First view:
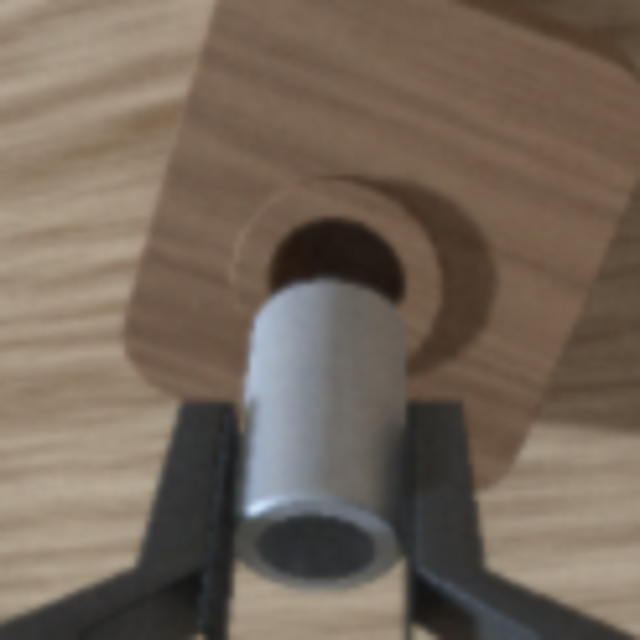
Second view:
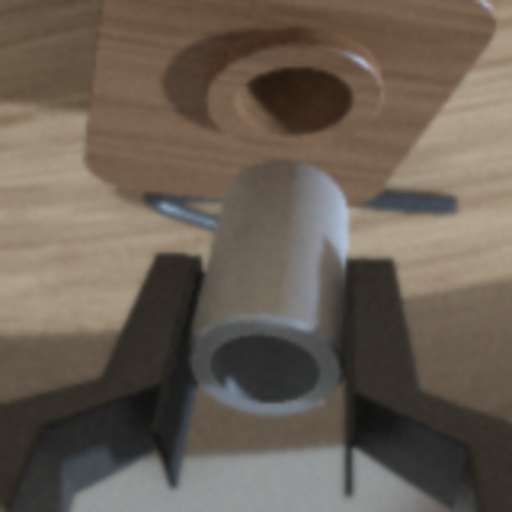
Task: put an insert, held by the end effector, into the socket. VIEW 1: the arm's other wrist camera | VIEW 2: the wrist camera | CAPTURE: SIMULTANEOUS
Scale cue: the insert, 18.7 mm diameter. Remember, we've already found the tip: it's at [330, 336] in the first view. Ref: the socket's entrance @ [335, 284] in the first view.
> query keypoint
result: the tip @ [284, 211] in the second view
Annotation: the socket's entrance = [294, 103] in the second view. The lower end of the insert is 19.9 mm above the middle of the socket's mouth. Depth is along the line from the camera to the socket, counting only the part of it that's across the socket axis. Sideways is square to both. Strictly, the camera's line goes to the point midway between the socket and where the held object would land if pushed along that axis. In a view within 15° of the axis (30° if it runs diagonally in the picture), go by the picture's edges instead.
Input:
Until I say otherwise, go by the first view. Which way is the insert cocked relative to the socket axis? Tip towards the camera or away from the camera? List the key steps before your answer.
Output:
Tip at [330, 336]
30 mm back along its center line: [317, 539]
If it were straight, that would be at [281, 443]
The difference has a component of 86.1 px away from the camera
At about 8.3 px/mm, that's 86.1 / 8.3 = 10.4 mm
Its rear end leans asin(10.4 / 30) = 20° that way, so its tip points towards the camera
=> Towards
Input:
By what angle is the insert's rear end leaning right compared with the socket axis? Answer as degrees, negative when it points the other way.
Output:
15
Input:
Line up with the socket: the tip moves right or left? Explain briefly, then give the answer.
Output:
Tip at [330, 336], socket at [335, 284]
Gap along the axis ≈ 19.9 mm
Pushed straight in, it lands at [354, 285]
Its miss has a component of 16.9 px right
Scale that way ≈ 7.25 px/mm
Offset = 16.9 / 7.25 = 2.3 mm
=> Left
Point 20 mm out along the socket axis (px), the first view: [309, 335]
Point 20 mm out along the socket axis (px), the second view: [301, 211]
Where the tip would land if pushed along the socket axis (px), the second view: [279, 104]
